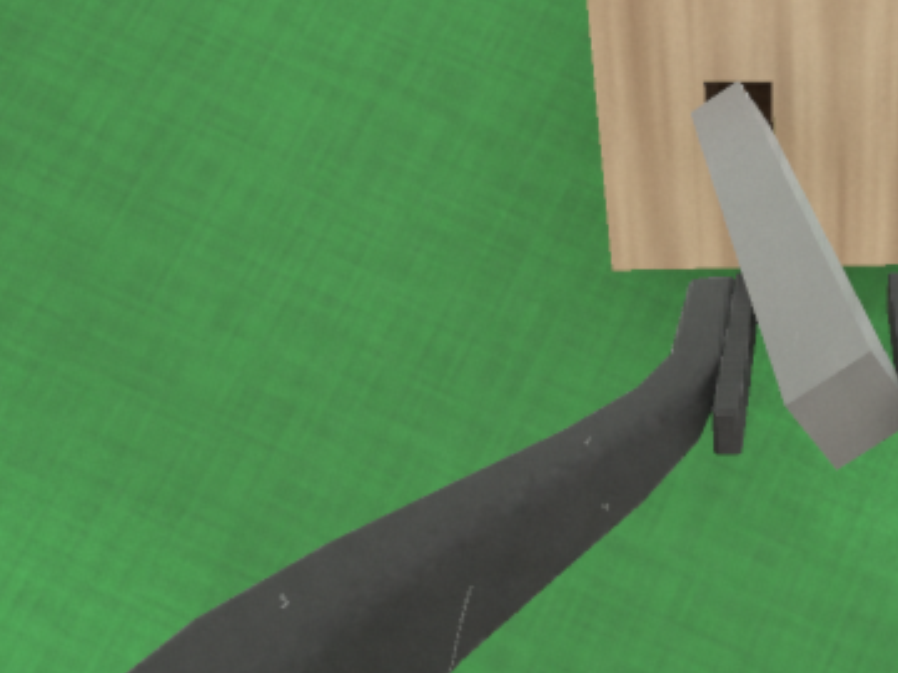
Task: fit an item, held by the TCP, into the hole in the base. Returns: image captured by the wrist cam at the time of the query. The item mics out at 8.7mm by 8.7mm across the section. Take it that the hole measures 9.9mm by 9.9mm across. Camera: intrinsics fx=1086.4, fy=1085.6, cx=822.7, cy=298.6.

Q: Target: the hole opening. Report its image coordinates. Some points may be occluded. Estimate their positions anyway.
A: (739,114)
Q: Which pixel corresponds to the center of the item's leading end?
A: (730,119)
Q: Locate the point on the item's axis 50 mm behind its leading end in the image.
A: (790,262)
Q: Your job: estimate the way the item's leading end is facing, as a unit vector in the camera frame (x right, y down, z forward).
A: [-0.21, -0.46, 0.87]
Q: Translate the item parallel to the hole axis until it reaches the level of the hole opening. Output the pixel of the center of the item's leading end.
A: (730,117)
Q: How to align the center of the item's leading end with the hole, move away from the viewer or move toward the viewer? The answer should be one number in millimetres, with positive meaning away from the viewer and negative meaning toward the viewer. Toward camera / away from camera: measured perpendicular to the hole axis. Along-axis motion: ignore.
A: -1
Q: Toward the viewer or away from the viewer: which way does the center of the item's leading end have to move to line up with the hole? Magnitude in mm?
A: toward, 1 mm
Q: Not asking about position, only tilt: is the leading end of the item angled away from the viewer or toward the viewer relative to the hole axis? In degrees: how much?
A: toward, 0.8 degrees
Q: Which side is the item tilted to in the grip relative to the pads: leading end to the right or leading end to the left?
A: left
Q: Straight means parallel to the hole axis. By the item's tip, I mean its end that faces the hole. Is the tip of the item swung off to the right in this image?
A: No.
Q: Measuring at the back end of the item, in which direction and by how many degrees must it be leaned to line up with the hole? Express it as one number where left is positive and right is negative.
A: +9.3°
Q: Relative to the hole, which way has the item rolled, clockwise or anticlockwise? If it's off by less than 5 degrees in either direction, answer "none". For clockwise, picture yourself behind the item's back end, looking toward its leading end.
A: anticlockwise
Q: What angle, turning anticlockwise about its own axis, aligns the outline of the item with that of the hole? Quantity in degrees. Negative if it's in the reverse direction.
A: -31.6
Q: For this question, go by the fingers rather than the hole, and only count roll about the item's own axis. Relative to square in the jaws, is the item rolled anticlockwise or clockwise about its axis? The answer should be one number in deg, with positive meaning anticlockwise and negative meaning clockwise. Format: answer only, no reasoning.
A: +31.4
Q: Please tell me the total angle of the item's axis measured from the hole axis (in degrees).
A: 9.3 degrees
